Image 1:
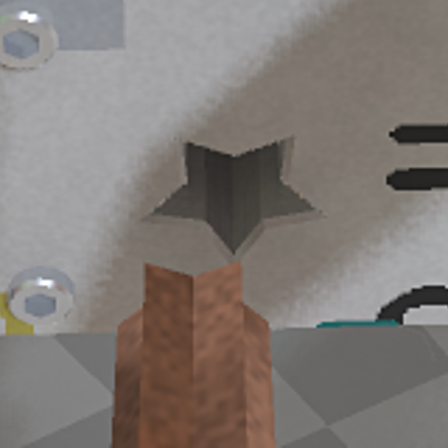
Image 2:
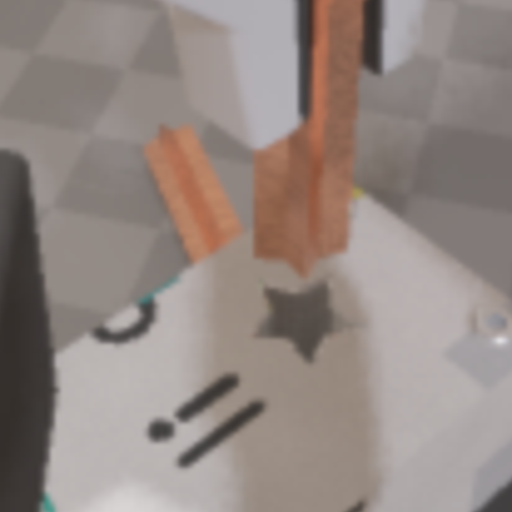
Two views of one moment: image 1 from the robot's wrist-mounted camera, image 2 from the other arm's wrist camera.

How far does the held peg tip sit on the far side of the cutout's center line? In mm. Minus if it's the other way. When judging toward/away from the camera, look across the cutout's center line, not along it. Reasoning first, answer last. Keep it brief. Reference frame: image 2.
Image 2: leading end at [299, 243], cutout at [302, 315]
Image 1: leading end at [193, 307], cutout at [234, 196]
Let g be the gap along the axis, d the offset away from image 2's camera, and s the offset to the right in image 2
s ≈ -0.8 mm
In image 2 it looks 8.8 mm out along the axis: 0.66 g + 0.75 d = 8.8
In image 1 it looks -3.4 mm across the axis (right is positive): -0.73 d - 0.69 s = -3.4
Solving: g = 7.2 mm, d = 5.4 mm
Final answer: +5.4
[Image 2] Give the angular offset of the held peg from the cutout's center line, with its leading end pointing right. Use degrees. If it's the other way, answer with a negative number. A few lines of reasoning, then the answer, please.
Leading end at [299, 243]
10 mm back along its center line: [300, 186]
If it were straight, that would be at [300, 186]
The difference has a component of 0.0 px left
At about 8.17 px/mm, that's 0.0 / 8.17 = 0.0 mm
Its back end leans asin(0.0 / 10) = 0° that way
Final answer: 0
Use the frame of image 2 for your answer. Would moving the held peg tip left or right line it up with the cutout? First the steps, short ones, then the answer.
Leading end at [299, 243], cutout at [302, 315]
Gap along the axis ≈ 7.2 mm
Pushed straight in, it lands at [297, 282]
Its miss has a component of 5.9 px left
Scale that way ≈ 7.8 px/mm
Offset = 5.9 / 7.8 = 0.8 mm
Final answer: right
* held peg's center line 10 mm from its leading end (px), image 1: [193, 419]
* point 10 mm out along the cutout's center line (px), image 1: [236, 296]
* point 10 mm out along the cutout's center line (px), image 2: [304, 260]
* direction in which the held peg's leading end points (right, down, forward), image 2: [0.00, 0.80, 0.59]
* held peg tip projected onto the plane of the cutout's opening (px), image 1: [193, 236]
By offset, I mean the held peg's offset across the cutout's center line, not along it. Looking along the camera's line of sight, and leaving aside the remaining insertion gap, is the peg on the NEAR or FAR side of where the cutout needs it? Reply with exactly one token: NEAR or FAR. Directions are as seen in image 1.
FAR
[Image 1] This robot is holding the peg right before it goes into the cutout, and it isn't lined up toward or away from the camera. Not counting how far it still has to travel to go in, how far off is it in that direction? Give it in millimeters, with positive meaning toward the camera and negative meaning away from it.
-4.3 mm
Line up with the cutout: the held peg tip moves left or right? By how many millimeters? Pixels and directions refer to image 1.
right, 3.4 mm
